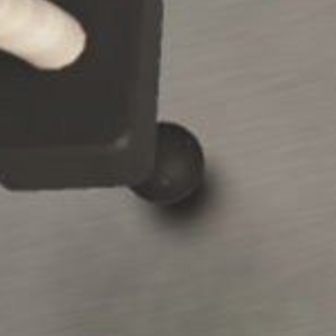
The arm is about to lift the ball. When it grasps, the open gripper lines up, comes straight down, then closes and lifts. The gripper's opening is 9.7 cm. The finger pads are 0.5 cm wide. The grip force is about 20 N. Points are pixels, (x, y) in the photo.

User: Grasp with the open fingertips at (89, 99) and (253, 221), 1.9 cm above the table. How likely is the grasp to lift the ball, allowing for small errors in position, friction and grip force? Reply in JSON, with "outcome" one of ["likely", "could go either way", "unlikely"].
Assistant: {"outcome": "likely"}
